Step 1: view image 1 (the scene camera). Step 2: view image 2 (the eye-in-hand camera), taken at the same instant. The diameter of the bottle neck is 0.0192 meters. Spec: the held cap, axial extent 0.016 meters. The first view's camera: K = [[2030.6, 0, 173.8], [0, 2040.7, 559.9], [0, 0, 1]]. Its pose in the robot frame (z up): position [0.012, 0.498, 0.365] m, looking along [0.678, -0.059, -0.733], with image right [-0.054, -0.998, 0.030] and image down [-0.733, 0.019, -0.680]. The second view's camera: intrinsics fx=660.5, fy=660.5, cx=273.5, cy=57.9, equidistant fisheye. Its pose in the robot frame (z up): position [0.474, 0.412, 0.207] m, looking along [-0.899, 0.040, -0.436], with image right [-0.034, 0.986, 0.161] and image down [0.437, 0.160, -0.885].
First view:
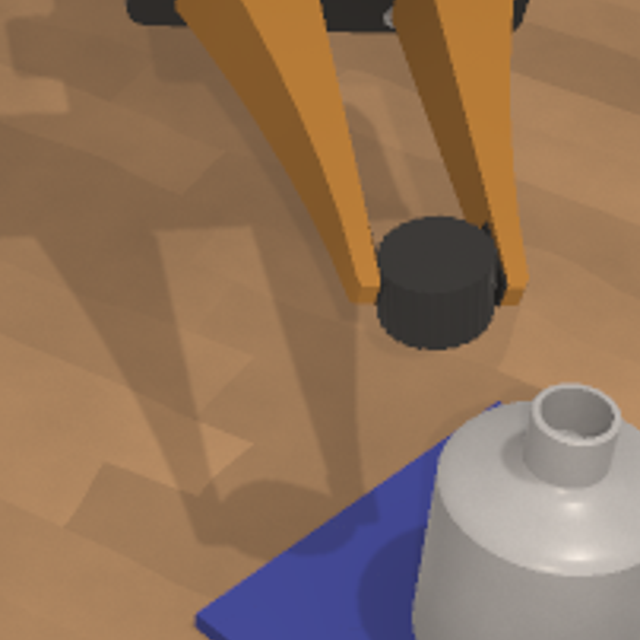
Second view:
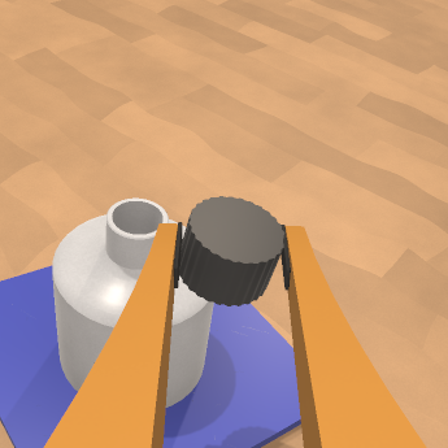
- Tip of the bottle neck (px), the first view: [576, 412]
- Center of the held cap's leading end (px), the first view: [435, 311]
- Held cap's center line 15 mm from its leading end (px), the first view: [435, 257]
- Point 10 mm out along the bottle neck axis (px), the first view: [585, 377]
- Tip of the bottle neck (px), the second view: [137, 217]
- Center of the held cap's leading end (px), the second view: [222, 271]
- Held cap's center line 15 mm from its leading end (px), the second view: [236, 230]
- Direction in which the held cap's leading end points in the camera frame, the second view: [-0.29, 0.86, 0.41]
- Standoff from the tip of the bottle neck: 7.6 mm
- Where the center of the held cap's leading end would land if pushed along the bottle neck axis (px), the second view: [219, 290]
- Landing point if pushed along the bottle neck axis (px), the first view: [431, 337]
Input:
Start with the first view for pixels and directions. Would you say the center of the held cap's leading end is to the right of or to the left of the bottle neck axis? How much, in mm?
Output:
Left, 33.6 mm
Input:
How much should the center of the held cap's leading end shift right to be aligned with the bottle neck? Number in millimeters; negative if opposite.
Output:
33.6
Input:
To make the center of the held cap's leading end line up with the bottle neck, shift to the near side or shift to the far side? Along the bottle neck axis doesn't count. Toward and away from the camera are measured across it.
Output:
Near side
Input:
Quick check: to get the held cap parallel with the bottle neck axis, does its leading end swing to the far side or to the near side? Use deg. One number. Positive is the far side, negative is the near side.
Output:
-3
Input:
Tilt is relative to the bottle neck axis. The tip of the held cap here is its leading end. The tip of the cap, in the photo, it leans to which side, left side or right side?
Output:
right
